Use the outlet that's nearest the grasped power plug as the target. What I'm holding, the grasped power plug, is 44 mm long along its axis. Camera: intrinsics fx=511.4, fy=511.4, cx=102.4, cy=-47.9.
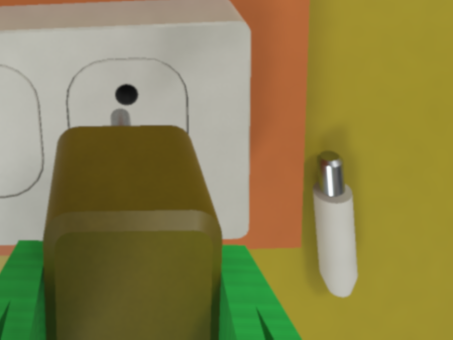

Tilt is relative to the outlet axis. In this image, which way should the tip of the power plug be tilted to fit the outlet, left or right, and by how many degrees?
Right, 2 degrees

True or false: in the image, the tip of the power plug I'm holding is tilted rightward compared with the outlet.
False

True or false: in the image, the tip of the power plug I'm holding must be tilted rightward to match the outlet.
True

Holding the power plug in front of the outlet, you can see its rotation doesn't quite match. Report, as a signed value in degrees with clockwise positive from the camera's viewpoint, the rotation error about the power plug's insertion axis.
+2 degrees

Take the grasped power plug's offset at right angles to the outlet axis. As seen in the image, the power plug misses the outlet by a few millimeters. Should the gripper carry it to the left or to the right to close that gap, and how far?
To the right, 2.1 mm

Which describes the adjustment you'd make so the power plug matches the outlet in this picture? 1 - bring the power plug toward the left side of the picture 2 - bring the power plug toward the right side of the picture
2

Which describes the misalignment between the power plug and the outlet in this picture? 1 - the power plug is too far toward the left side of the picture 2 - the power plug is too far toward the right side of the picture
1

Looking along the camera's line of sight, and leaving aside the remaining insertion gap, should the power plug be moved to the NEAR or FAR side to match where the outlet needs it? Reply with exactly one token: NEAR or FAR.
FAR

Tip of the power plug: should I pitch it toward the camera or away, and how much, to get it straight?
Toward, 2°

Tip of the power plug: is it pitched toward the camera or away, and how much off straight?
Away, 2°
